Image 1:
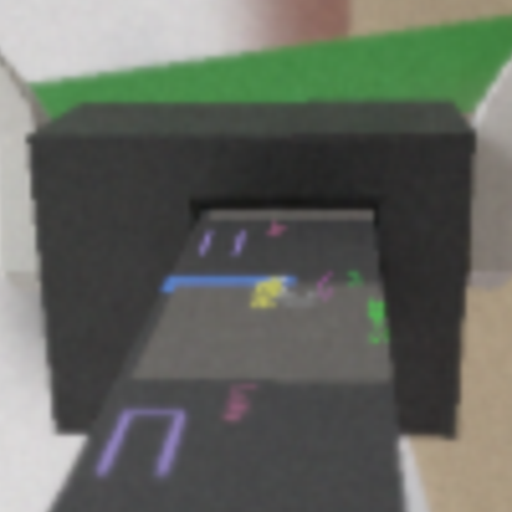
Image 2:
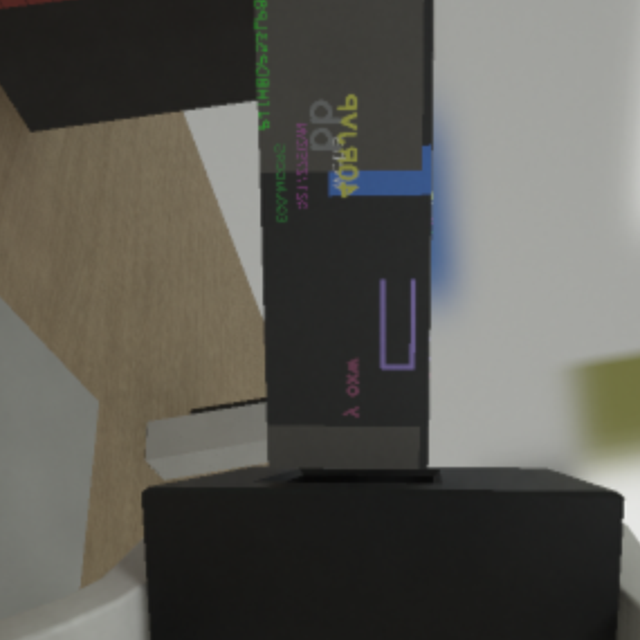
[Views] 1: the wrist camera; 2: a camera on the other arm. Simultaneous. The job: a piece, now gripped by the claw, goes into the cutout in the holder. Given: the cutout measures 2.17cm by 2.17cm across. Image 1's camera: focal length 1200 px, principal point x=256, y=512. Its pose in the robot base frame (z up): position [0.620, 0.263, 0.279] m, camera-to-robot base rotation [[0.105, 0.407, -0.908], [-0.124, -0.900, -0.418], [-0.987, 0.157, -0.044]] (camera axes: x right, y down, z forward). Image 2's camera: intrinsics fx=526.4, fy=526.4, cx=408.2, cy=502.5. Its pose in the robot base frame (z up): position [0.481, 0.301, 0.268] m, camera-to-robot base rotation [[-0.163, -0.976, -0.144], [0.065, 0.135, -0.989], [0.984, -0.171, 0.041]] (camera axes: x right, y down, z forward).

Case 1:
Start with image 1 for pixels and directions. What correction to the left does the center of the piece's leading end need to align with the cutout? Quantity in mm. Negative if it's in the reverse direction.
-0.1

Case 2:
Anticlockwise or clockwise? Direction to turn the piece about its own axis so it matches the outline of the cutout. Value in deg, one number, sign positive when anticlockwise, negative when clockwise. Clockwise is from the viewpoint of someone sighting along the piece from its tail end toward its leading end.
0.0
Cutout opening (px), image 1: x=288, y=294
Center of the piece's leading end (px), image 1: x=288, y=293
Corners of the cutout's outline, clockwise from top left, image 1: x=198, y=206, x=379, y=205, x=374, y=378, x=204, y=377
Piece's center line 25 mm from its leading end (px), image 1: x=278, y=356
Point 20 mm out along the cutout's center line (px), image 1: x=282, y=343
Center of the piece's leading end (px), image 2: x=358, y=463
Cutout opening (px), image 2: x=359, y=474
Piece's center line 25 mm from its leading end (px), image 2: x=357, y=281
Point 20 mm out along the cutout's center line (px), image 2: x=358, y=332
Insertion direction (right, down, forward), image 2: [-0.01, 0.99, 0.13]
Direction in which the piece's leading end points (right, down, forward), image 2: [-0.01, 0.99, 0.14]
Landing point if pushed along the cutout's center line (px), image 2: x=358, y=475
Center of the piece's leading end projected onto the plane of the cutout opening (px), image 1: x=288, y=289
